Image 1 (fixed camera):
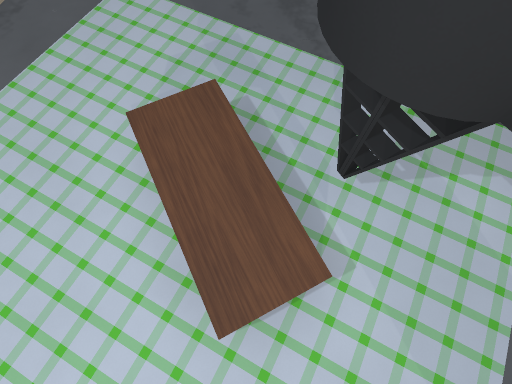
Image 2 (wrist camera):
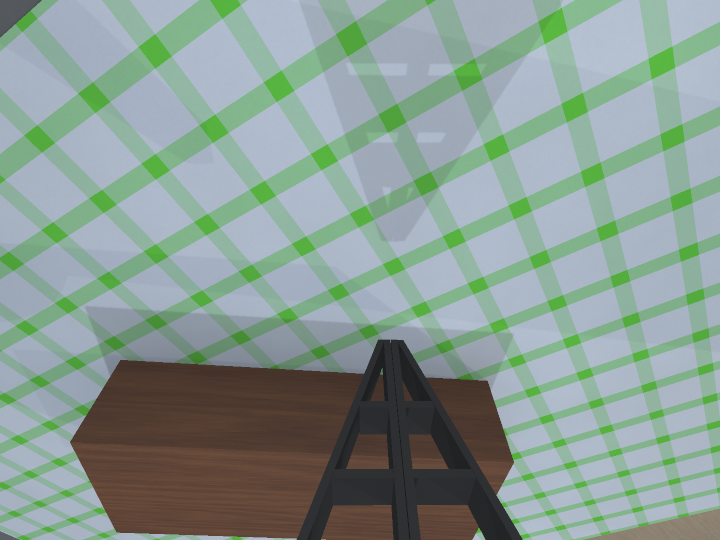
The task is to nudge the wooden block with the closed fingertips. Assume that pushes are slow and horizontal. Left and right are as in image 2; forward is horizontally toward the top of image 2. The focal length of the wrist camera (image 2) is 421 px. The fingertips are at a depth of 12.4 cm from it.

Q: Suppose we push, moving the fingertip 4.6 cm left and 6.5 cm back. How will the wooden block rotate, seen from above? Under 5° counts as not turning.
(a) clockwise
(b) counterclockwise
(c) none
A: b
